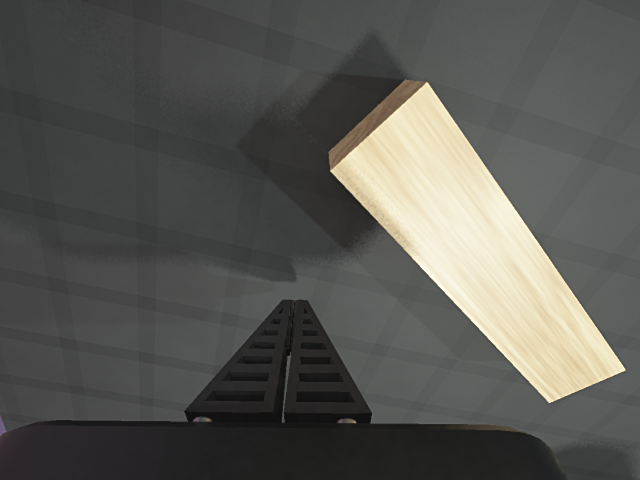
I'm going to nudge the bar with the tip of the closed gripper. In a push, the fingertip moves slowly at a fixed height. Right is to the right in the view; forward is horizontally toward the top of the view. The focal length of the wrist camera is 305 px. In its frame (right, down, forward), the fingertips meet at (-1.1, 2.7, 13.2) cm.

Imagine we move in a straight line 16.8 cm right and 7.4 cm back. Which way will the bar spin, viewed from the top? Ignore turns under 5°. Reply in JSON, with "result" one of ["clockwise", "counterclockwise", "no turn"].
{"result": "no turn"}

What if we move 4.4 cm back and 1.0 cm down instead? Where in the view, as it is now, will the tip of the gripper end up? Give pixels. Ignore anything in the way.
(299, 354)

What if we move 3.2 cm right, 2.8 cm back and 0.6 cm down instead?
(363, 338)
